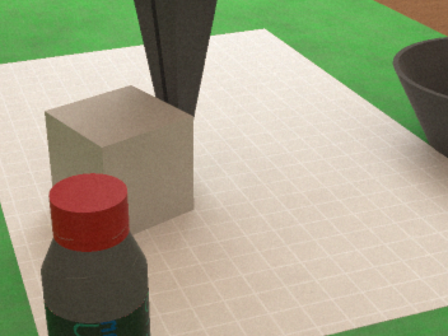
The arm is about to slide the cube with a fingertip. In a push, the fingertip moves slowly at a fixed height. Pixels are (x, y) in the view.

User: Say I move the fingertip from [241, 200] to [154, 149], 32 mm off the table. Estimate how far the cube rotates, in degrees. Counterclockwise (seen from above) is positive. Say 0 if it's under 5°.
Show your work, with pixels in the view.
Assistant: In the view, it goes mostly left.
The center of mass is at [120, 161].
The push's line passes above the center of mass.
Pushing left, above the center of mass, turns it counterclockwise.
Answer: 35
